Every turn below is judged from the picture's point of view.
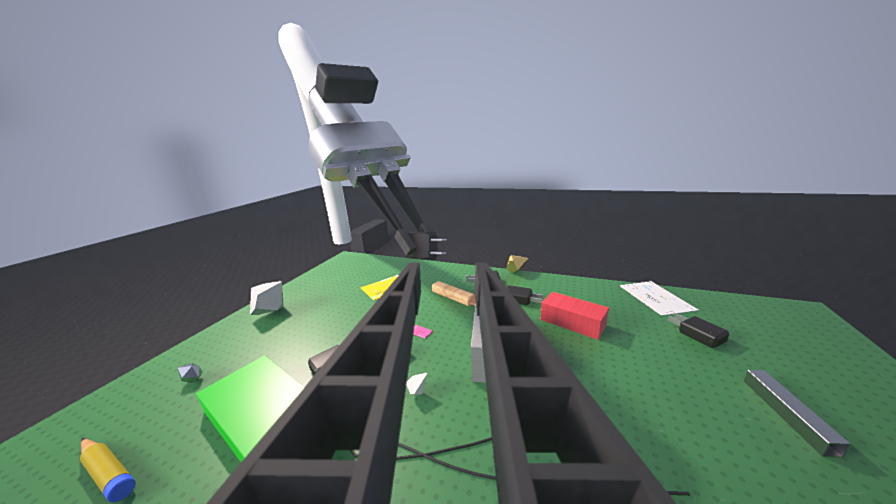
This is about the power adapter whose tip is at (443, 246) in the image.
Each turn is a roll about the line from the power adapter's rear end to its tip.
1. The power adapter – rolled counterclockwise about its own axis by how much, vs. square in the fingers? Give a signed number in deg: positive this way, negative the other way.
-17
